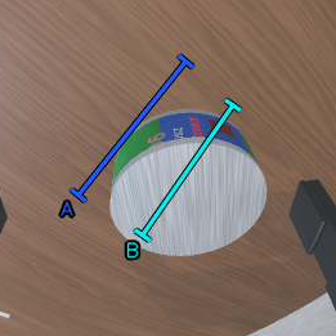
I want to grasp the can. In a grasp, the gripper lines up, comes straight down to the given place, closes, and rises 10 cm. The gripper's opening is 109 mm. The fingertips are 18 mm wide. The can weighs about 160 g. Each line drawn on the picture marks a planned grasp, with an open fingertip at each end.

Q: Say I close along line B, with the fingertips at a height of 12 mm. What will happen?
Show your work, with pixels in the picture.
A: Open fingertips: [142, 235] and [232, 105]
Way in: clear.
The fingers overlap it by 23 mm from their tips.
Width at the pads: 84 mm
Once gripped, the pads press on it head-on.
Weight: about 160 g
Center of mass: [186, 187], 3 mm horizontally from the middle of where it's gripped
The pads can hold that.
Answer: It's held firmly, and lifts cleanly.
